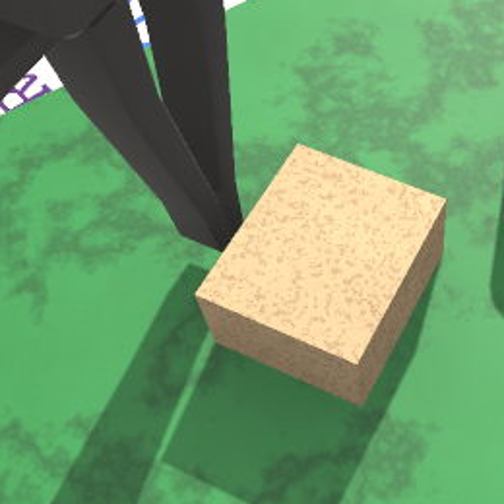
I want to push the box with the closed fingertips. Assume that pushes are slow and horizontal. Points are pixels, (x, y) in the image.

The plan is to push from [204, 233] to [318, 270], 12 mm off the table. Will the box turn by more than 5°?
No.
